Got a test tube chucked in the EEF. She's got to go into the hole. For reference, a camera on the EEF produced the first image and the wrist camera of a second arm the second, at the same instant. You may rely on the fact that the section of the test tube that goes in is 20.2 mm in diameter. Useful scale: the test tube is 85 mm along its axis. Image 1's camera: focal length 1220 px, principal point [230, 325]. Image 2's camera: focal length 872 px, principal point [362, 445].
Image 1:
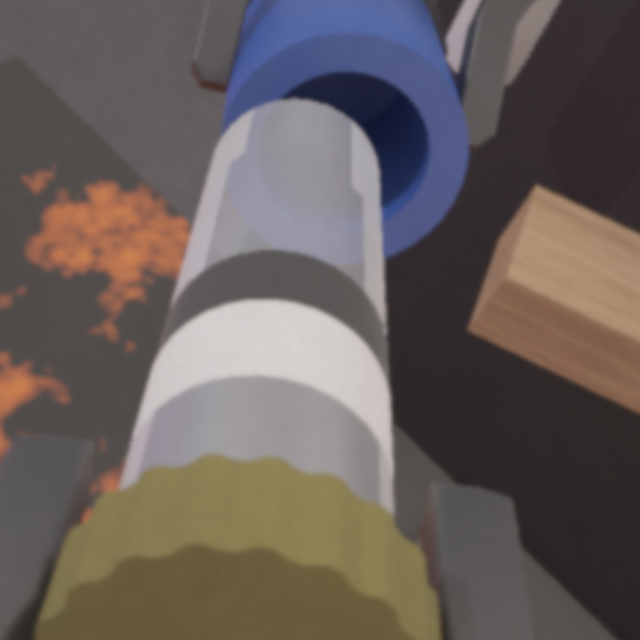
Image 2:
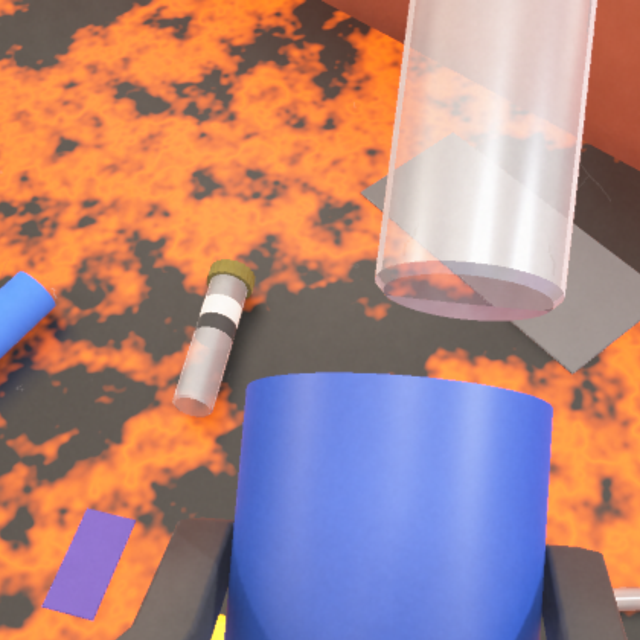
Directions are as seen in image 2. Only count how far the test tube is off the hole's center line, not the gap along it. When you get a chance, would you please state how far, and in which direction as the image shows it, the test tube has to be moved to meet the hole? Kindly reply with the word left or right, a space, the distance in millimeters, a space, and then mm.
left 6.5 mm

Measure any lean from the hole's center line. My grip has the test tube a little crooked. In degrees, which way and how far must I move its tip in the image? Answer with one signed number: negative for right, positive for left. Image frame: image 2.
-3°

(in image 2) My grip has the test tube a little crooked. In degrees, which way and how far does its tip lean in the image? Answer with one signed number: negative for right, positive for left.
3°
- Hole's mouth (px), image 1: [343, 154]
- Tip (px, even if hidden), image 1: [294, 177]
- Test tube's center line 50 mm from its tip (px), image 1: [268, 396]
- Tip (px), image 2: [467, 299]
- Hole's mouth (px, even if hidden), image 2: [398, 401]
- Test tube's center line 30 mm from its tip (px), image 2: [498, 32]
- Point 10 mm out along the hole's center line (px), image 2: [405, 309]
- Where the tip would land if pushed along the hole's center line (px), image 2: [460, 406]
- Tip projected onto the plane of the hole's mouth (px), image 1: [294, 142]
